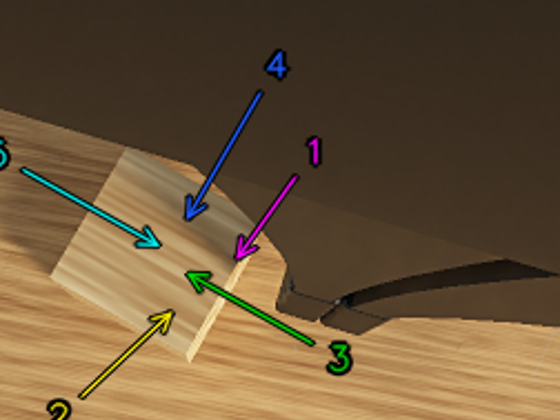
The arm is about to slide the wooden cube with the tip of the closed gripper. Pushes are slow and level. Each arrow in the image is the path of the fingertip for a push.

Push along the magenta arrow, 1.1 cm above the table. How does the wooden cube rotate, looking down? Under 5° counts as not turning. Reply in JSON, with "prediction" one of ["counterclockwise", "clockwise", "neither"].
{"prediction": "clockwise"}
